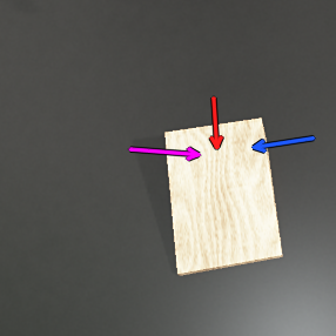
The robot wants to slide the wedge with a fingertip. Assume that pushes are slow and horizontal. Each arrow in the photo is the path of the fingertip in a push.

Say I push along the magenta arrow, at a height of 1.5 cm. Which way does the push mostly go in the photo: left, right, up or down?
right

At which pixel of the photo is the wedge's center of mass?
(222, 181)

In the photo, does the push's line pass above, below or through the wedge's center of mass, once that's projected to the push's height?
Above it

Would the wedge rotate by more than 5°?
Yes.
